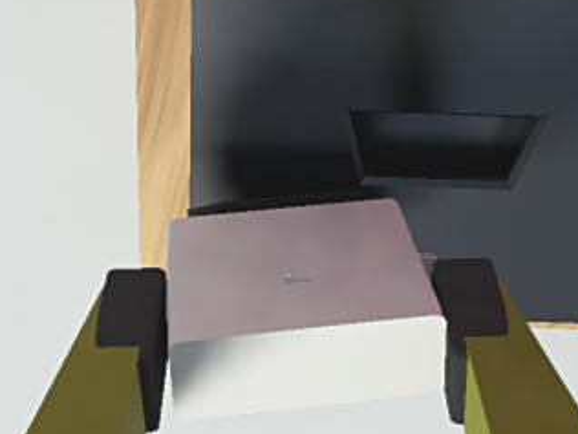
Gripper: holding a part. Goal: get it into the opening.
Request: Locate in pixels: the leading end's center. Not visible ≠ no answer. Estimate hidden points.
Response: [279, 217]

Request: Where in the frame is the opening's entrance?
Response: [441, 150]

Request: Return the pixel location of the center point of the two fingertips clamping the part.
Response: [299, 295]

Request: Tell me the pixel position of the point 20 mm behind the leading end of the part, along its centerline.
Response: [294, 289]

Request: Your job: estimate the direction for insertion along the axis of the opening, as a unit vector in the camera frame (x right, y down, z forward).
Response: [0.00, -0.43, 0.91]

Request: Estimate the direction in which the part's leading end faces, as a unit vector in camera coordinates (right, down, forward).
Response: [-0.10, -0.35, 0.93]

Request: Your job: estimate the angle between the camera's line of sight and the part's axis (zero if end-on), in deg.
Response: 33°

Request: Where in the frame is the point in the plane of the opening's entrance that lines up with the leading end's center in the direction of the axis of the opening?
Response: [279, 209]

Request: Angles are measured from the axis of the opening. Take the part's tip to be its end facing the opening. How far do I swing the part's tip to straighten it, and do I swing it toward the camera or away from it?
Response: 4°, toward the camera

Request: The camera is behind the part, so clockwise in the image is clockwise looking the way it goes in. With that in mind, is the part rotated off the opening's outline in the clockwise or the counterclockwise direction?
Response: It's rotated off in the counterclockwise direction.

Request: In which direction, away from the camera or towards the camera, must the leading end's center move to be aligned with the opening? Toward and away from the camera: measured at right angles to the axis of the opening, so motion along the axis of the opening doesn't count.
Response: Towards

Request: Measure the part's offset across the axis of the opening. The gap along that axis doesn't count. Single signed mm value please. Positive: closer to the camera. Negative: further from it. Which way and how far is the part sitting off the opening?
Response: -8.0

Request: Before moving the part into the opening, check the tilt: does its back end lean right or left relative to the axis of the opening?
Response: Right

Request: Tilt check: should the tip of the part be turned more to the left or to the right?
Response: right
